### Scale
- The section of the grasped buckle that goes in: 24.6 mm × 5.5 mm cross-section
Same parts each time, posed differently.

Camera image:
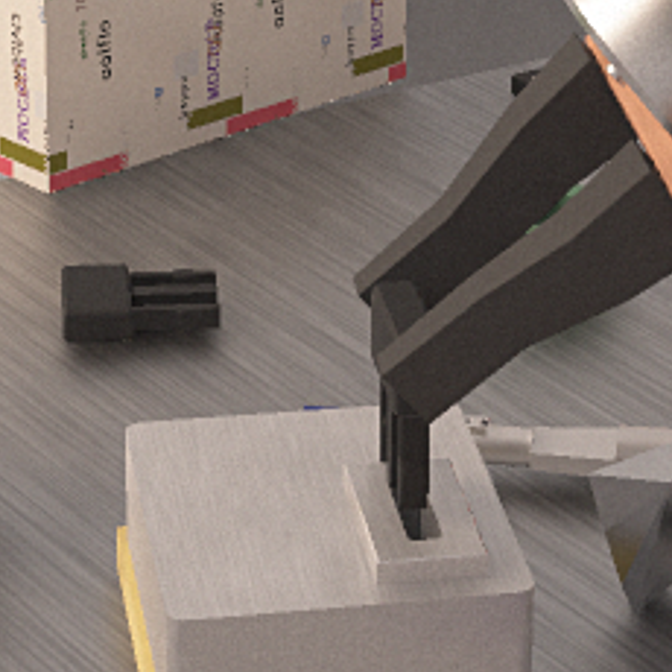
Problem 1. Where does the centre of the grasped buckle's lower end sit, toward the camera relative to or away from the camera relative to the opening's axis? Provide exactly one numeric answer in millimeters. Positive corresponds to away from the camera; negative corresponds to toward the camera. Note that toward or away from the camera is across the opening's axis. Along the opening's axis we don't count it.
+9.9
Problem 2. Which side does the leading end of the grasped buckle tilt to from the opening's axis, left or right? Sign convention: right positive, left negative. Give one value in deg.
0
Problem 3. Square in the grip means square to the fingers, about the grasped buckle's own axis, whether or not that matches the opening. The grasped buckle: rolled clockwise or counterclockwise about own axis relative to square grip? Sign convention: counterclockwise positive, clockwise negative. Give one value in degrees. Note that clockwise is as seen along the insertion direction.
+3
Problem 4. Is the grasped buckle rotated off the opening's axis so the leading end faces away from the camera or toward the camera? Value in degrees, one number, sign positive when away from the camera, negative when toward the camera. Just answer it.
0

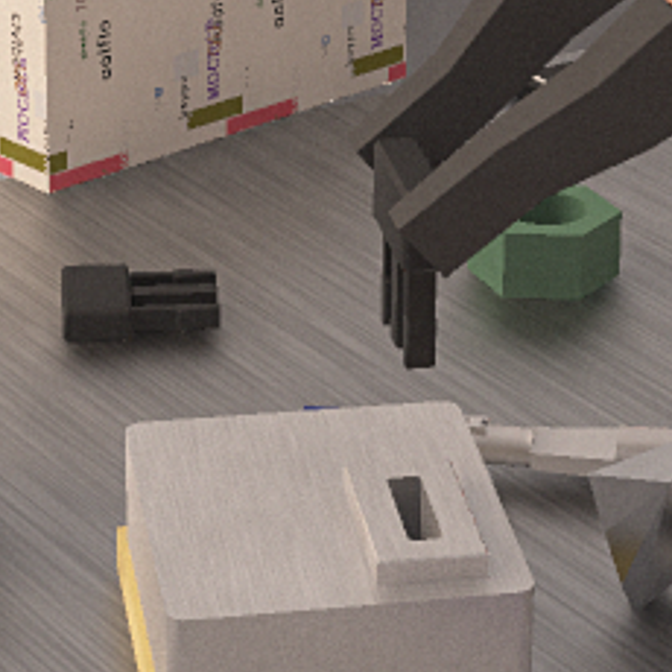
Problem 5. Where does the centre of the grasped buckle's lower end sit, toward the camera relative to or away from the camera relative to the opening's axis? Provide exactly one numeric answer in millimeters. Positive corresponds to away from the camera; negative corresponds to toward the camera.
+8.5
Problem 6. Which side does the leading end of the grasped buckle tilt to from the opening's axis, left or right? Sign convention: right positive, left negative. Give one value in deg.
0
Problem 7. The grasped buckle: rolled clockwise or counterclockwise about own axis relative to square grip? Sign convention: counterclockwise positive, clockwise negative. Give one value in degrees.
0
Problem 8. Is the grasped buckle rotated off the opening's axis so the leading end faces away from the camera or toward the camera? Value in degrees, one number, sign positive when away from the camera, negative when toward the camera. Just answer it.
0

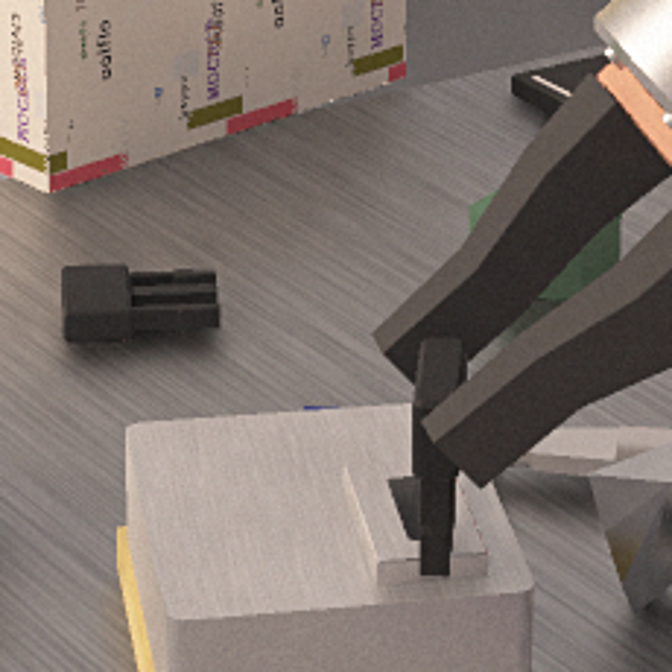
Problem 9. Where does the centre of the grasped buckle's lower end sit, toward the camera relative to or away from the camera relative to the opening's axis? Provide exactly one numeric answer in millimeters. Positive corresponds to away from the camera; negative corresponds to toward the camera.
-16.2
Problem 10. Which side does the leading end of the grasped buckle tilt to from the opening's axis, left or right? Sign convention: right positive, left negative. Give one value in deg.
0
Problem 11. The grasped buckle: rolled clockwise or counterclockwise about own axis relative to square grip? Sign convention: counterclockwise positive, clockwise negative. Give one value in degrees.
-17
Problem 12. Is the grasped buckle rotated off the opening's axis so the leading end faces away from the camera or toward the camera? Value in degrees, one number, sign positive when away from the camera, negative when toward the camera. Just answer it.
0
